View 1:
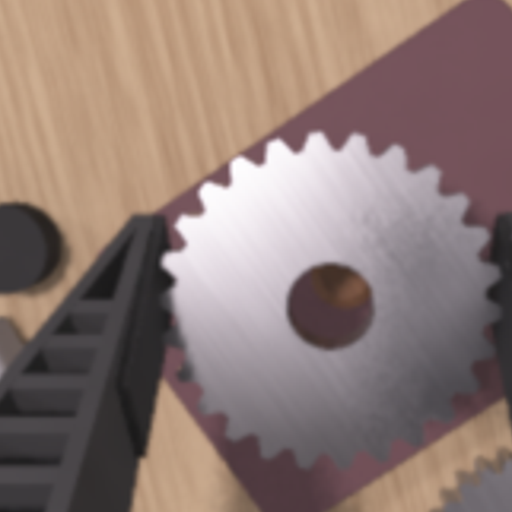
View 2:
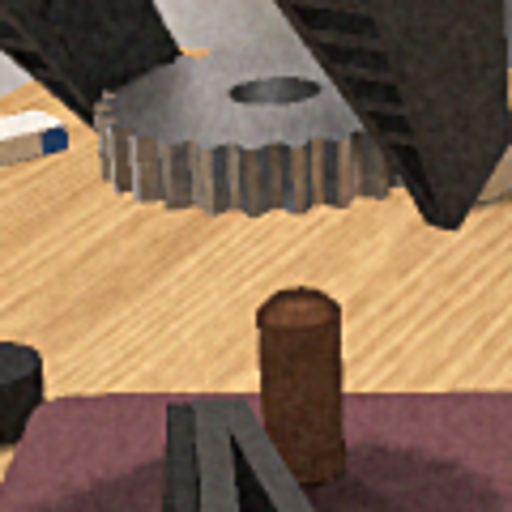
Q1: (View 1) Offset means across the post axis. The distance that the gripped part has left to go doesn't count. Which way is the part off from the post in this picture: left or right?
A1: left
